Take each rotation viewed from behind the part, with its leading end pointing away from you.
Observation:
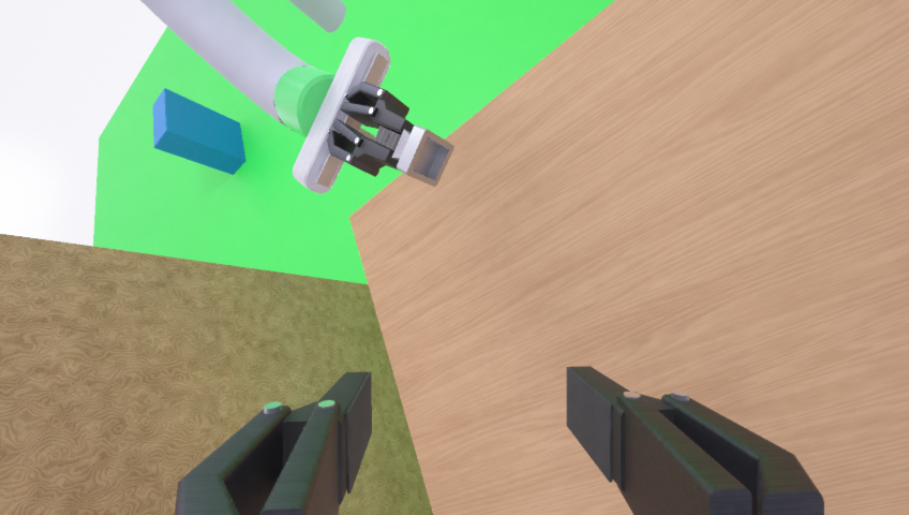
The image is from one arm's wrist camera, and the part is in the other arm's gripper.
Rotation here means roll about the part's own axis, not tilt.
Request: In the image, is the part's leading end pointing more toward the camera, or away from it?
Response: Toward

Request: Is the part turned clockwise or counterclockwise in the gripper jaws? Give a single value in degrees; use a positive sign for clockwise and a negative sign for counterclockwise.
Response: 4
